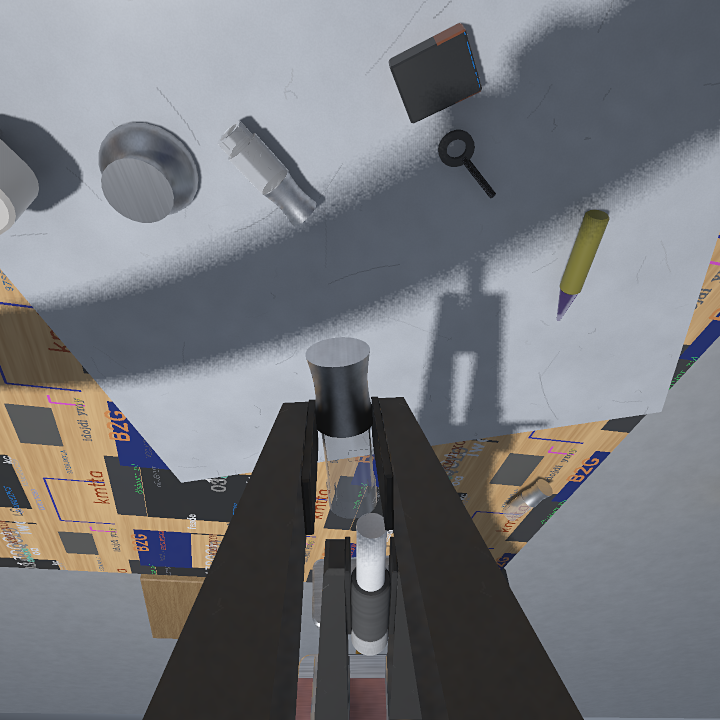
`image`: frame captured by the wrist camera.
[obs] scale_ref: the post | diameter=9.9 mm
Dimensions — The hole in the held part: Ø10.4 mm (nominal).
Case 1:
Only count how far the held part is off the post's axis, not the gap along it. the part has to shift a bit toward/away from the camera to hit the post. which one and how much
toward, 2 mm

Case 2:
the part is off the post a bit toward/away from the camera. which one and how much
away, 2 mm

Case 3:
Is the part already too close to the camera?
No

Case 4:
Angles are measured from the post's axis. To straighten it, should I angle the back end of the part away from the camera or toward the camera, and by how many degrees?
Toward the camera, 7 degrees

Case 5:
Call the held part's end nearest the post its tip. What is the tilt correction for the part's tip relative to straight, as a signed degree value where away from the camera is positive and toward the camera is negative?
+7°

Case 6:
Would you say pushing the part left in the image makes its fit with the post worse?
Yes

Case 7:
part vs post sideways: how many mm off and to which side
6 mm, left

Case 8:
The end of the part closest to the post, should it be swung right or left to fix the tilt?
It should be swung left.

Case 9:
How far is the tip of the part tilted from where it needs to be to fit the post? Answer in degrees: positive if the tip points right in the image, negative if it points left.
+4°

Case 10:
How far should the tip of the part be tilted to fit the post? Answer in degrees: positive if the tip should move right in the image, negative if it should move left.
-4°
